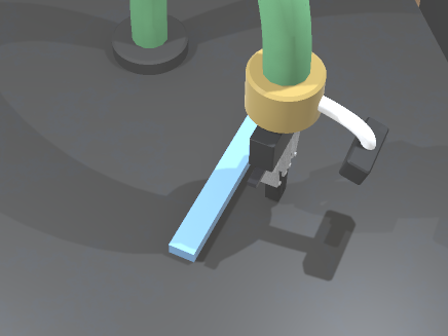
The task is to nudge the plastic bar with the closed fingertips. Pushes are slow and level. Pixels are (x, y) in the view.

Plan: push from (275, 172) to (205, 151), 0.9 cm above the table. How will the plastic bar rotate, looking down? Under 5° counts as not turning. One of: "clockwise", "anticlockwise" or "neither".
anticlockwise
